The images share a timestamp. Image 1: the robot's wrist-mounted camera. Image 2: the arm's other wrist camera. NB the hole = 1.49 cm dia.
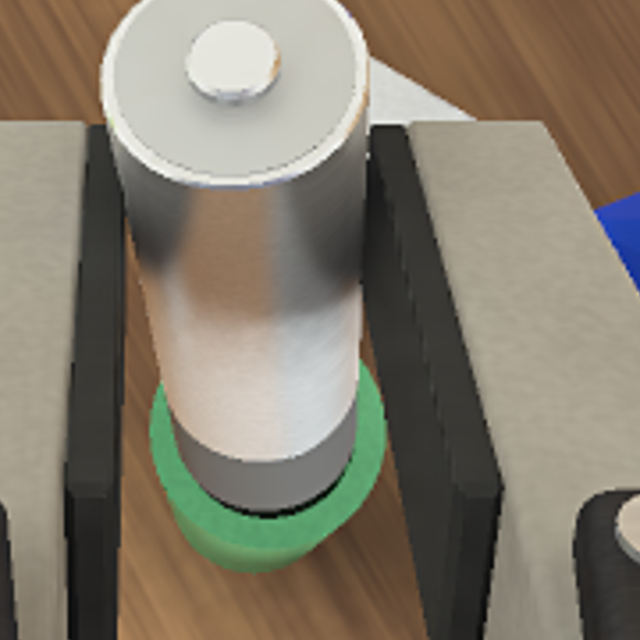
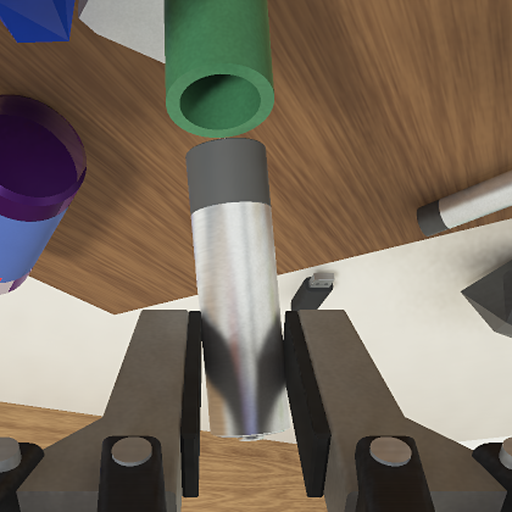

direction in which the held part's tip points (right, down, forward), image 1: [0.09, 0.45, 0.89]
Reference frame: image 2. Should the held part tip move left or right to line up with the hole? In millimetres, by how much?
1 mm left
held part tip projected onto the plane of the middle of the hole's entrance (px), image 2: (222, 100)
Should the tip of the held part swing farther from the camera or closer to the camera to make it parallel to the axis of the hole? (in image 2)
farther
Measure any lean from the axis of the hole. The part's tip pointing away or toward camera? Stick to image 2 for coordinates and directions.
toward
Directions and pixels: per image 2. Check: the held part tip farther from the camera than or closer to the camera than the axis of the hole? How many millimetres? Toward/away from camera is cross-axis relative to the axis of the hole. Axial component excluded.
1 mm closer
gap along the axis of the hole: 11 mm
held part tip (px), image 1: (265, 425)
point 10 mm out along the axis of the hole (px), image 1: (271, 416)
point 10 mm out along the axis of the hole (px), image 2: (222, 151)
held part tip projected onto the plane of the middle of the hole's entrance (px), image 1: (261, 439)
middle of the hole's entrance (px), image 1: (267, 430)
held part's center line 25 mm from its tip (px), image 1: (252, 282)
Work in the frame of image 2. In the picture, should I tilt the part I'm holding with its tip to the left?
No
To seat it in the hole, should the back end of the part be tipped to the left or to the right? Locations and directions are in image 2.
left
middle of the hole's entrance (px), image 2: (220, 103)
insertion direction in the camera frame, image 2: [-0.04, -0.96, 0.26]
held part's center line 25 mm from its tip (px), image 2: (238, 291)
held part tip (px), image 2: (225, 151)
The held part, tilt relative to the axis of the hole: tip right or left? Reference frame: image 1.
right
